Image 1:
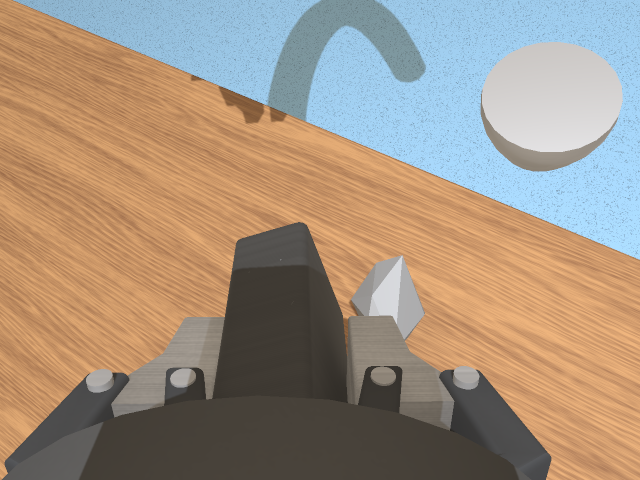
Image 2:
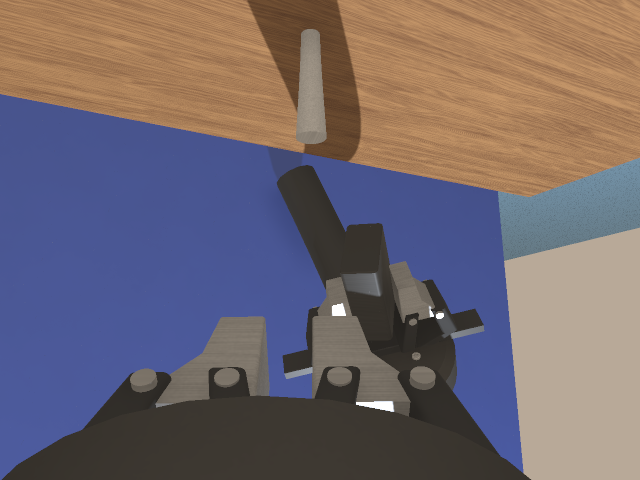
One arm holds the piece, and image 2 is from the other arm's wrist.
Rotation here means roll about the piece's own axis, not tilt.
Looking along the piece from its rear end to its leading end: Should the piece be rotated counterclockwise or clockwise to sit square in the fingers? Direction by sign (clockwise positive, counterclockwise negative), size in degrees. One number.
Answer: 18
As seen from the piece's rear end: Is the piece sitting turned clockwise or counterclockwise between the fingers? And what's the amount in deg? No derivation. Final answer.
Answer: 18° counterclockwise
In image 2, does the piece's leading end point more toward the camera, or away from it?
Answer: Toward
